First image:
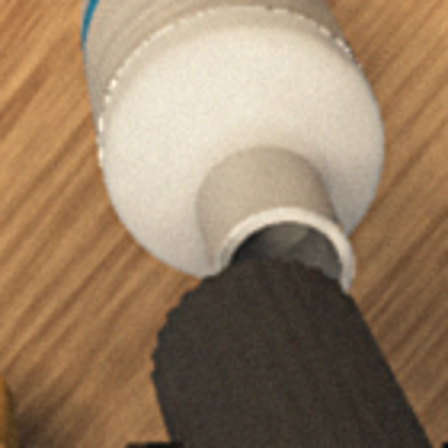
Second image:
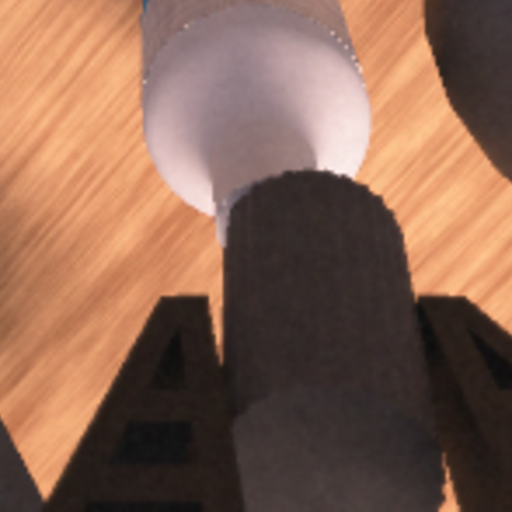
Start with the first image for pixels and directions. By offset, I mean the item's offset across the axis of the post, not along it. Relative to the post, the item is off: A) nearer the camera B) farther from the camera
B

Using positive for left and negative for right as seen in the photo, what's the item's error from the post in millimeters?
+4 mm

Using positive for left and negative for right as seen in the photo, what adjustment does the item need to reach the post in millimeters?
-4 mm

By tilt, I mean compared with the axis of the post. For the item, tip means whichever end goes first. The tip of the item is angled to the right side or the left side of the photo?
It is angled to the left side.

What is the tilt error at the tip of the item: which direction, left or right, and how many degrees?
Left, 5°

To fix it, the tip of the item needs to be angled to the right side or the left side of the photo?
It needs to be angled to the right side.
